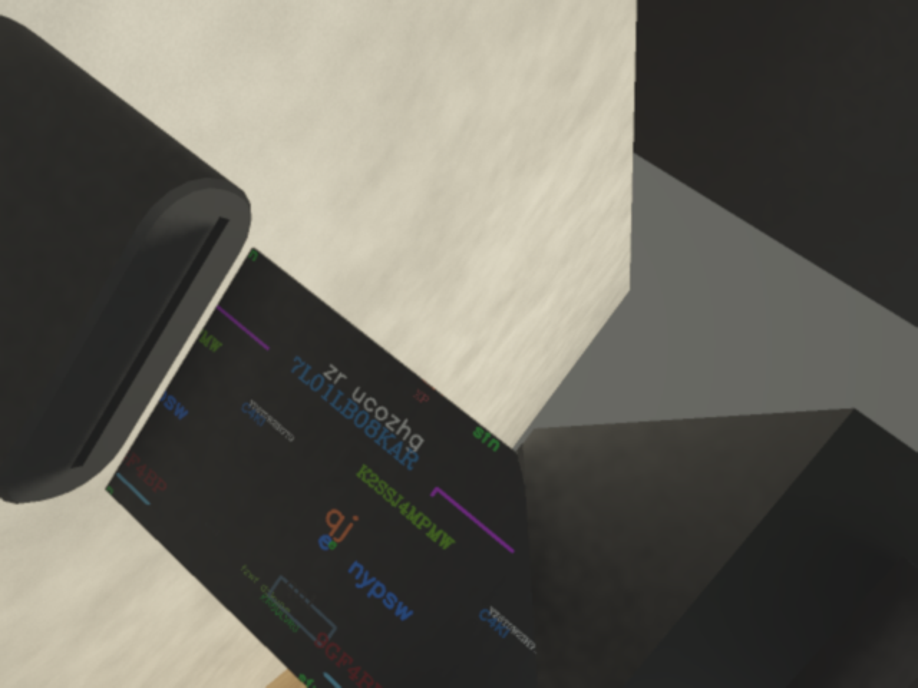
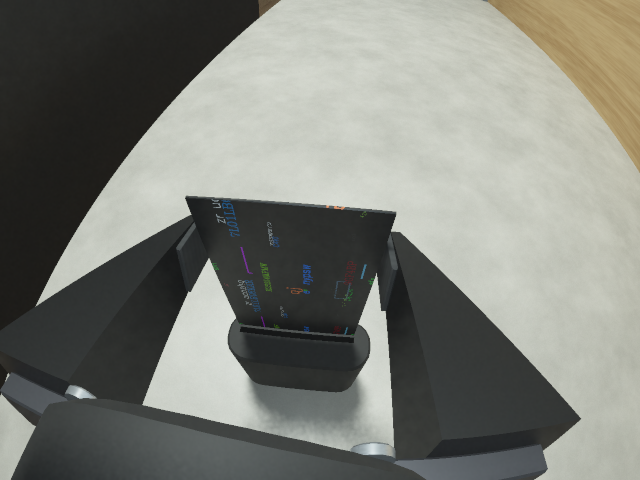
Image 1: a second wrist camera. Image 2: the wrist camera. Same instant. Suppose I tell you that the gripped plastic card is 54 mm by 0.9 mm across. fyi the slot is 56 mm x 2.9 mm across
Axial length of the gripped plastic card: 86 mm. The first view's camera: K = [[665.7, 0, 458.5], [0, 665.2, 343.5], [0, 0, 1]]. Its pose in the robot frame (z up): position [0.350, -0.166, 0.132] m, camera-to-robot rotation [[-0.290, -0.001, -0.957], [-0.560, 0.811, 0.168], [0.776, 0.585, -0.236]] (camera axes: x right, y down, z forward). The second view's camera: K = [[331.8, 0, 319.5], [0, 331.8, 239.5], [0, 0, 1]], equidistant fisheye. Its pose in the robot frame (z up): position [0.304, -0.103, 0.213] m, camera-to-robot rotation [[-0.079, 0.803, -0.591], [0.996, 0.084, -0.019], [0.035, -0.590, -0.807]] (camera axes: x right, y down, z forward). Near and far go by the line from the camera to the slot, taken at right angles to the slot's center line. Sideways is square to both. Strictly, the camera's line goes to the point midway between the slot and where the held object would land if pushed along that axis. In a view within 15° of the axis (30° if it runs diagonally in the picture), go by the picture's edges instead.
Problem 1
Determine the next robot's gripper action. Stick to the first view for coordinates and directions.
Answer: It's lined up and straight, so guide it straight in.
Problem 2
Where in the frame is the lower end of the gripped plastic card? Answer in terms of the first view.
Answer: (176, 372)
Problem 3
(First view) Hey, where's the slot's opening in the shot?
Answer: (147, 347)
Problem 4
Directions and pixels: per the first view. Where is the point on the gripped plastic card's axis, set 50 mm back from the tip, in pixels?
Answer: (385, 555)
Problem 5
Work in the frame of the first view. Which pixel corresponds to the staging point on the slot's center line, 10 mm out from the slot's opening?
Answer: (185, 380)
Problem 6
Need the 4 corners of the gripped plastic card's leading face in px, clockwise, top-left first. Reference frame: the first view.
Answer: (247, 252), (250, 253), (111, 482), (107, 483)
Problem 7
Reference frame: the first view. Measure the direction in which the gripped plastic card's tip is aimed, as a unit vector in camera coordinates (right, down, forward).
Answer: [-0.78, -0.59, 0.24]
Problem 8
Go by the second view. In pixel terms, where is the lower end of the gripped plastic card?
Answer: (296, 329)
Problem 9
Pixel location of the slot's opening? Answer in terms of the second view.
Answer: (296, 335)
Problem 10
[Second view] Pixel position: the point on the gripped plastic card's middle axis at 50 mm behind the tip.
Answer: (291, 276)
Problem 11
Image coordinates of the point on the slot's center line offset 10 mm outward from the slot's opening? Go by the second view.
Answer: (295, 328)
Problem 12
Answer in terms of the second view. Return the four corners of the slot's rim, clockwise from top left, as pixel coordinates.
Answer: (240, 326), (354, 337), (354, 343), (239, 331)
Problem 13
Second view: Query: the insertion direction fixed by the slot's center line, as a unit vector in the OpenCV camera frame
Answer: [-0.03, 0.59, 0.81]
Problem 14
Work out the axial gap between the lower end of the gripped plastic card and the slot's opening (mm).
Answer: 8 mm
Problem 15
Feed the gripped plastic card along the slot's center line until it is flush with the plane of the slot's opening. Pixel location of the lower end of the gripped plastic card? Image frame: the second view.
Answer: (296, 335)
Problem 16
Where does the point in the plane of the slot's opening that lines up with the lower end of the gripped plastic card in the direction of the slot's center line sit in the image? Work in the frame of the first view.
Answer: (148, 347)
